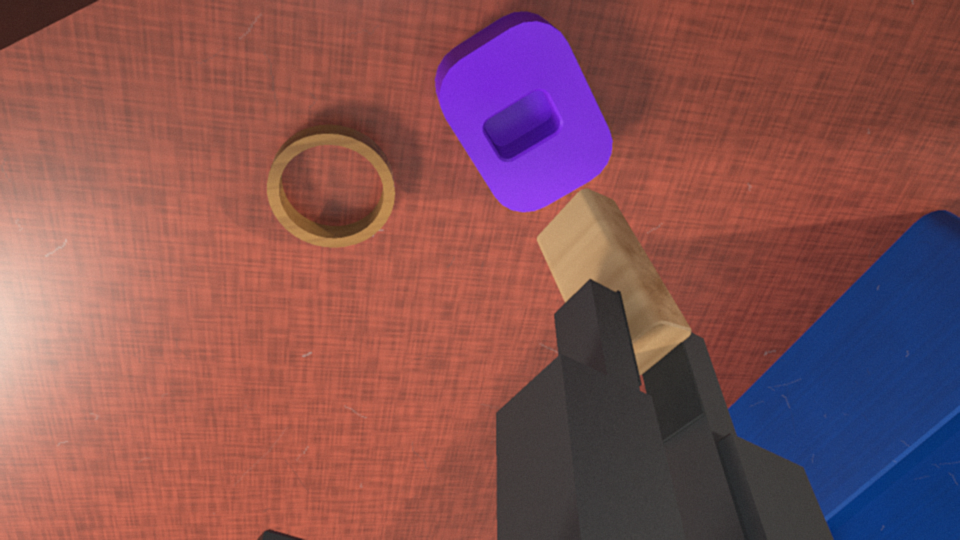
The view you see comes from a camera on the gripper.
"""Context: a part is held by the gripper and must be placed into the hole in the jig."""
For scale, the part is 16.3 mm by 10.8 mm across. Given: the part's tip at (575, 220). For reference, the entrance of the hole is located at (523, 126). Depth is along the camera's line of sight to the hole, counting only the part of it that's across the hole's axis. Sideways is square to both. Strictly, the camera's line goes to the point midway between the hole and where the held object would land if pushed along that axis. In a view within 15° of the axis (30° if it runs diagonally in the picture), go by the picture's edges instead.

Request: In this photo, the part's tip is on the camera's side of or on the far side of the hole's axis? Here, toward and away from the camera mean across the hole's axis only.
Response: far side

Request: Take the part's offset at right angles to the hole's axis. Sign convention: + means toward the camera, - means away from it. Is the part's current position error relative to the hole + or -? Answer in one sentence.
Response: The error is -.

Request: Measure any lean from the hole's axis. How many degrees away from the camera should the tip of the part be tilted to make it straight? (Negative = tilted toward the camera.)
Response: 18°

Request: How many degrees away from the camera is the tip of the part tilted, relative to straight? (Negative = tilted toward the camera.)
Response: -18°

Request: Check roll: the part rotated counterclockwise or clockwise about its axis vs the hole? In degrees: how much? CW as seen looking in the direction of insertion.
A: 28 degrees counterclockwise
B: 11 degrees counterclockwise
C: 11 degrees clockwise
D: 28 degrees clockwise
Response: A

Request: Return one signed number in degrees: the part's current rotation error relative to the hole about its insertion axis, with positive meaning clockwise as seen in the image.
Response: -28

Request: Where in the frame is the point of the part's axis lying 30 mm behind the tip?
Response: (634, 333)

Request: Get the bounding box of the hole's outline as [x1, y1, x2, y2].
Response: [480, 87, 564, 163]

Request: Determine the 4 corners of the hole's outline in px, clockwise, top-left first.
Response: (480, 124), (543, 87), (564, 128), (504, 163)

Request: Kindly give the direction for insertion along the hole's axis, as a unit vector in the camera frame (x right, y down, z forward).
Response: [-0.15, -0.53, 0.84]

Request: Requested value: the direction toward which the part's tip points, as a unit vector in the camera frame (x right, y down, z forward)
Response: [-0.26, -0.73, 0.63]

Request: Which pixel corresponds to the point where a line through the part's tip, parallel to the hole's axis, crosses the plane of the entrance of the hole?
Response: (530, 144)

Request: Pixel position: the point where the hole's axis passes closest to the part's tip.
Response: (566, 199)
